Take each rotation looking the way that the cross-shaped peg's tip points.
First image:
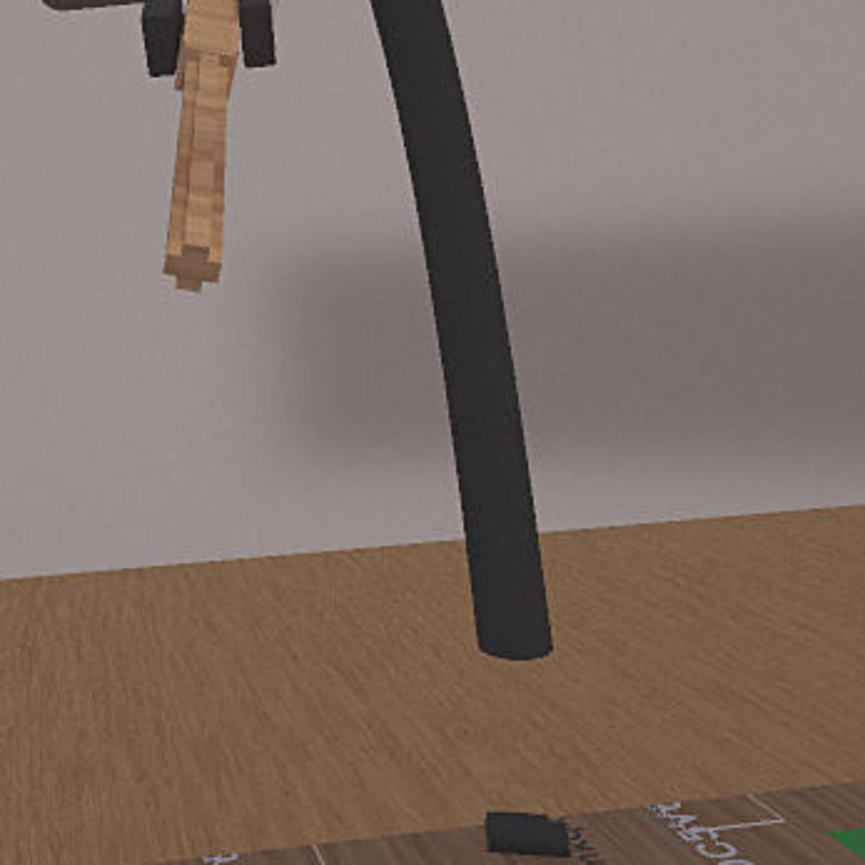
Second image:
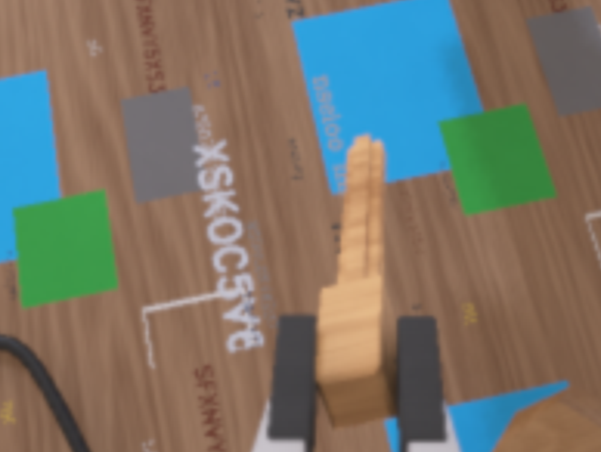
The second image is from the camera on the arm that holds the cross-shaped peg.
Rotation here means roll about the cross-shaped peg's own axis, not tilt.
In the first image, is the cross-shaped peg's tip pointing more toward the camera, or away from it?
toward

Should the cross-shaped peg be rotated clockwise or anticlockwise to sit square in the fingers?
clockwise

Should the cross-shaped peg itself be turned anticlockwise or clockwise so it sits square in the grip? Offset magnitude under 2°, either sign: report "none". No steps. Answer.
clockwise

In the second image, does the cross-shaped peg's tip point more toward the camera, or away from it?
away
